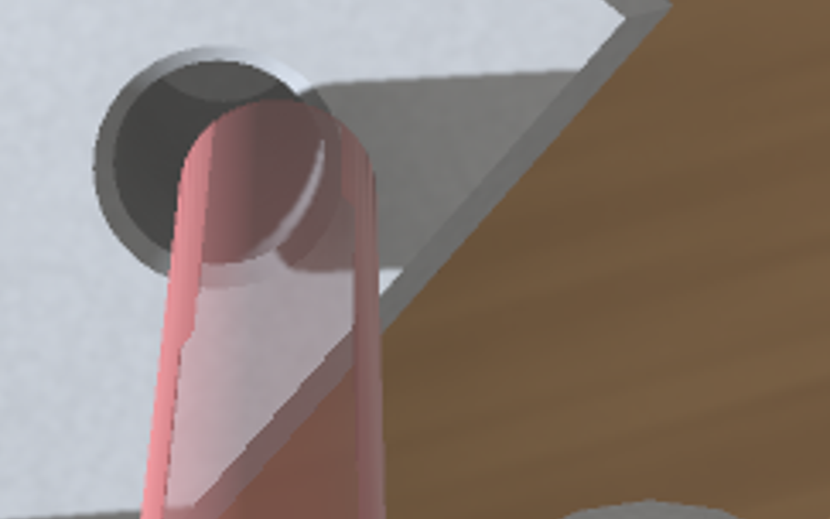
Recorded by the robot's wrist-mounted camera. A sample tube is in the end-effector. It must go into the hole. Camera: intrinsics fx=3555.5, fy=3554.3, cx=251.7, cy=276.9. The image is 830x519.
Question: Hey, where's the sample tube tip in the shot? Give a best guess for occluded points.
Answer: (278, 184)

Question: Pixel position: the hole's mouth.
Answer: (218, 168)

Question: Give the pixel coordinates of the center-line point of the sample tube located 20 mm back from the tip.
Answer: (269, 375)

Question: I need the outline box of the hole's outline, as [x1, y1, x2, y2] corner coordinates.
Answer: [112, 65, 324, 269]

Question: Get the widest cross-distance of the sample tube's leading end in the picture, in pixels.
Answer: 176

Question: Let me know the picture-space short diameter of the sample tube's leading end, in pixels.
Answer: 163

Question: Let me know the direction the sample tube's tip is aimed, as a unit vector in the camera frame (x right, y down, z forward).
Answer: [0.02, -0.38, 0.93]

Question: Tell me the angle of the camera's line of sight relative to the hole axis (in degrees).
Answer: 15

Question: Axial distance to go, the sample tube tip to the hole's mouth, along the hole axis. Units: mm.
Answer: Hard to tell when looking along the axis: probably 0 to 9 mm. A side view would help.

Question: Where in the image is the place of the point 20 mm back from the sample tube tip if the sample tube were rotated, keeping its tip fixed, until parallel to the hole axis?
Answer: (283, 327)

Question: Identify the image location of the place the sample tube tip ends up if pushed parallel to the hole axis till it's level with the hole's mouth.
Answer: (278, 181)

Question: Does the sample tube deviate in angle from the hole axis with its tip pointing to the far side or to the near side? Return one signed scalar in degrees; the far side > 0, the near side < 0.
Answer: -5

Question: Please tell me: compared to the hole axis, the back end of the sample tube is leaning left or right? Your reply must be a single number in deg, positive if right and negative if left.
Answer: -1

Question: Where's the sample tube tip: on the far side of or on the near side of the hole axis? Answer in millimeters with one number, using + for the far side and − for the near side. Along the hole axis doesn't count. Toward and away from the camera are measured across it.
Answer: 0.6
